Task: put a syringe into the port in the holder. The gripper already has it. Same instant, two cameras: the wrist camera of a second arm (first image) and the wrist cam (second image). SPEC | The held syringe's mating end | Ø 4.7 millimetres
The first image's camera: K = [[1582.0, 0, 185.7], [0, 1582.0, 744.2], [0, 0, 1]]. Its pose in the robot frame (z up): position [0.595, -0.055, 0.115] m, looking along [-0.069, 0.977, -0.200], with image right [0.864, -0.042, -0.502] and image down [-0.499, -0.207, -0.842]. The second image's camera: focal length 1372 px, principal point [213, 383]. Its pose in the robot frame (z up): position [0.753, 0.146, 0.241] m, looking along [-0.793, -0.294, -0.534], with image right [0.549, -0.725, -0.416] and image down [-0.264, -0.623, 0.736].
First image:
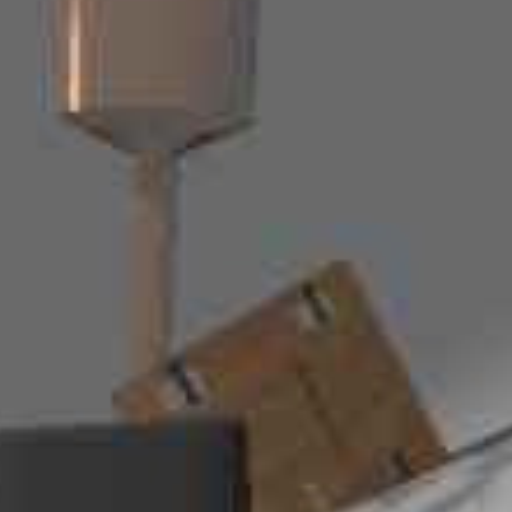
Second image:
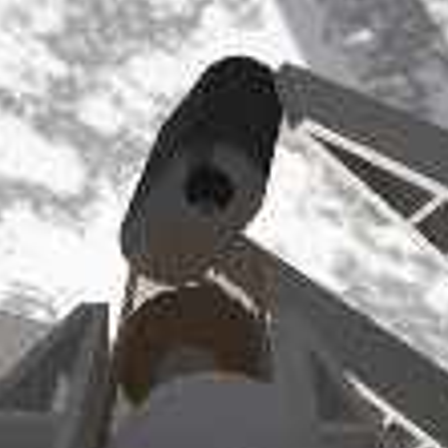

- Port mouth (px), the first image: [163, 419]
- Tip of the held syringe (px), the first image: [149, 376]
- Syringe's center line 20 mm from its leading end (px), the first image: [155, 160]
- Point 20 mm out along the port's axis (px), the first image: [150, 208]
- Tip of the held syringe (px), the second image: [204, 211]
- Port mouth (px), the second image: [208, 190]
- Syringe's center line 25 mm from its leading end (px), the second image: [197, 288]
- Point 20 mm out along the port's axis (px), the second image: [190, 252]
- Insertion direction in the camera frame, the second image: [0.13, -0.54, 0.83]
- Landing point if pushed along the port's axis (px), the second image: [208, 199]
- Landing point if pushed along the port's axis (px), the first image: [152, 420]
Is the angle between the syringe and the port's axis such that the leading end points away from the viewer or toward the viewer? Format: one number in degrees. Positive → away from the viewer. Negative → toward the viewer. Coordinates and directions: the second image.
+3
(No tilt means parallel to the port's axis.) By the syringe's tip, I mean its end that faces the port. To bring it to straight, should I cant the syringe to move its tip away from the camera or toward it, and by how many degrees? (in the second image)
Tip toward the camera, 3°
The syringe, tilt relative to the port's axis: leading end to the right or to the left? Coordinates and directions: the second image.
Left
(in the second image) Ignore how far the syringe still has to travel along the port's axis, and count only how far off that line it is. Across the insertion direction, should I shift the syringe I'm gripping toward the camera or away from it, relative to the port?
I should shift it toward the camera.
